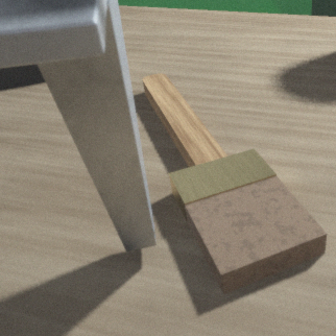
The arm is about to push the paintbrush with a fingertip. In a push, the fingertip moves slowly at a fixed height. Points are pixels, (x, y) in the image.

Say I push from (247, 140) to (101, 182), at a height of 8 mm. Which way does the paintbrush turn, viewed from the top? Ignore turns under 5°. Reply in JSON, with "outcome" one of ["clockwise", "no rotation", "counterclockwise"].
{"outcome": "counterclockwise"}
